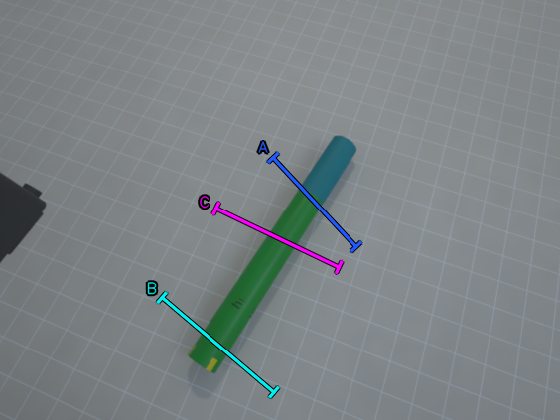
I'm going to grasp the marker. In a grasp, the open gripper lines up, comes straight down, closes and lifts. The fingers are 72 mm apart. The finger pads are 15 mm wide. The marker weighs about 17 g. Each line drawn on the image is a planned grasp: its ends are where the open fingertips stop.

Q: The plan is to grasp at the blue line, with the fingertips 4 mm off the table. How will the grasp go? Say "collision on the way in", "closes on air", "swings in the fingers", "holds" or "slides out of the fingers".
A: holds
